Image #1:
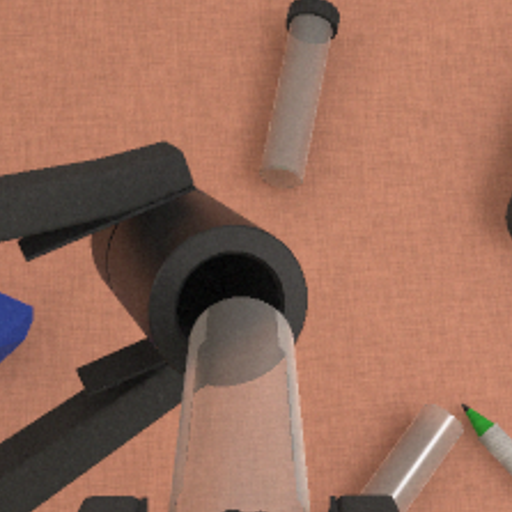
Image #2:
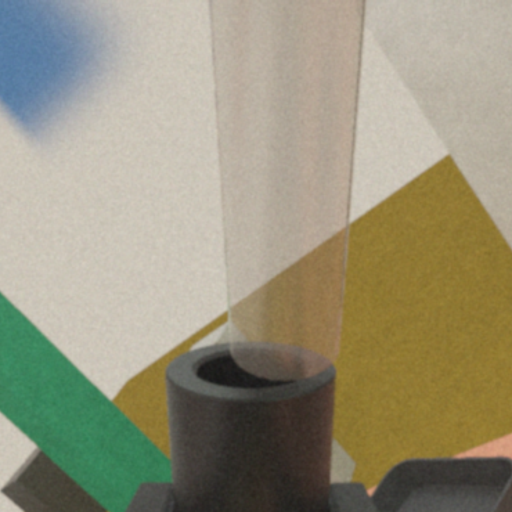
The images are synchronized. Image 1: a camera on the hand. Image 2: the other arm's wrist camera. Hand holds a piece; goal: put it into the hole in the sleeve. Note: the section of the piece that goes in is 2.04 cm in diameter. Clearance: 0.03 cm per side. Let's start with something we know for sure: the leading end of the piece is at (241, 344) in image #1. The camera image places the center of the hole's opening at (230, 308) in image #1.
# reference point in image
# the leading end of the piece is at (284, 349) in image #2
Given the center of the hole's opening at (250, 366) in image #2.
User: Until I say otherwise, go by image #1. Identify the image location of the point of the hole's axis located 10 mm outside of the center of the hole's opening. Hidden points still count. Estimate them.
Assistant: (245, 322)

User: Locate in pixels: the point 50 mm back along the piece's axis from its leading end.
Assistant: (239, 471)

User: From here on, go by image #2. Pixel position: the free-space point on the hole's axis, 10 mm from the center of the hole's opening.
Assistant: (250, 315)

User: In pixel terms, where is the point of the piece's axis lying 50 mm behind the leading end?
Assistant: (287, 51)

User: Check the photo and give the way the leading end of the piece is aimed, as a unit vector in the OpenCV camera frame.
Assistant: [0.02, 0.72, 0.69]

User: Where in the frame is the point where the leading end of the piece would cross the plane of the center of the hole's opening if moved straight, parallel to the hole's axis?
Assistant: (284, 368)

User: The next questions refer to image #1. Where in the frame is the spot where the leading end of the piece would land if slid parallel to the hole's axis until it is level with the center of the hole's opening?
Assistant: (235, 339)

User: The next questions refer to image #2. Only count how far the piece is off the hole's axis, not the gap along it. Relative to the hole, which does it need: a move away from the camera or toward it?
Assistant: away

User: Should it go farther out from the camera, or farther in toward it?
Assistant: Farther out from the camera, 1.0 mm.

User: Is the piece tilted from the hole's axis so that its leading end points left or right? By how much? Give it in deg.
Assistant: right, 0.9°

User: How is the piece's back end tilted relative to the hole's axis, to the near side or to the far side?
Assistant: near side

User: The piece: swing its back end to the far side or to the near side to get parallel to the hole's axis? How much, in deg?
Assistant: far side, 18.4°
